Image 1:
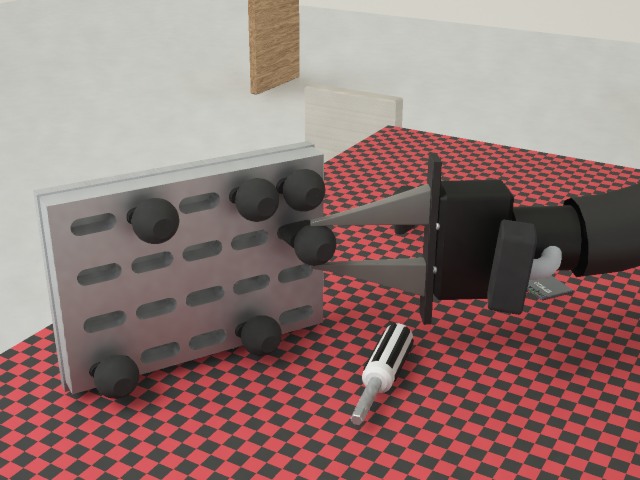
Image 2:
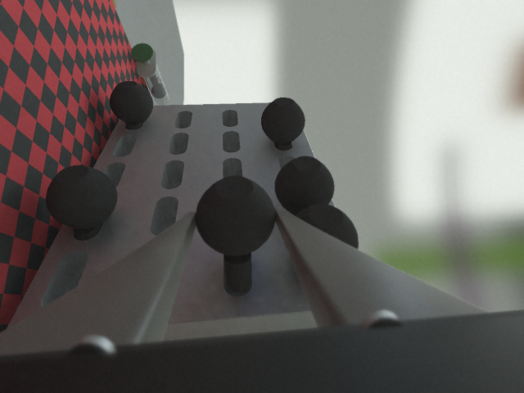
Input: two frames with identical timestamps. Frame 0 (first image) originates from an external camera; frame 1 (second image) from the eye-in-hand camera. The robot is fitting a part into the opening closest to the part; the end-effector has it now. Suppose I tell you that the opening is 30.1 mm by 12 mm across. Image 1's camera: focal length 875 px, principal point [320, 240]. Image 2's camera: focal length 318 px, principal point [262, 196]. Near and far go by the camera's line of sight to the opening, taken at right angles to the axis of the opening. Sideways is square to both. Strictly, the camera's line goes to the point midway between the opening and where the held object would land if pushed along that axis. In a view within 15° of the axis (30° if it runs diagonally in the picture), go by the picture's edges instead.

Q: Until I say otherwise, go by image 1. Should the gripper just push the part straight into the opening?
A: Yes. It's lined up and straight, so guide it straight in.

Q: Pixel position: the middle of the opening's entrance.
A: [295, 229]

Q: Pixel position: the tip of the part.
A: [295, 229]

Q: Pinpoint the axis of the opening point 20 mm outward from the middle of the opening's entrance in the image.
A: [308, 239]

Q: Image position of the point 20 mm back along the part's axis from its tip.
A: [308, 239]

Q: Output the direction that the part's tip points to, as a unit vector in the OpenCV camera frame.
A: [-0.49, -0.37, 0.79]

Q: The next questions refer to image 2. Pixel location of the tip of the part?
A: [238, 266]

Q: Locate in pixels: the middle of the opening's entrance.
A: [237, 266]

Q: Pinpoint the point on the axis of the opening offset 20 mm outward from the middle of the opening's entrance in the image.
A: [235, 235]

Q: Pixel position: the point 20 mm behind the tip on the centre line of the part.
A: [236, 235]

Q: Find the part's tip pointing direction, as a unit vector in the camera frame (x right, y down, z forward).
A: [-0.02, 0.77, 0.64]

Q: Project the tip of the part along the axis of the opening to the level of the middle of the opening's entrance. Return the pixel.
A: [238, 266]

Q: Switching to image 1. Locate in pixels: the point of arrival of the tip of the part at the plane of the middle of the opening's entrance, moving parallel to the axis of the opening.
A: [295, 229]
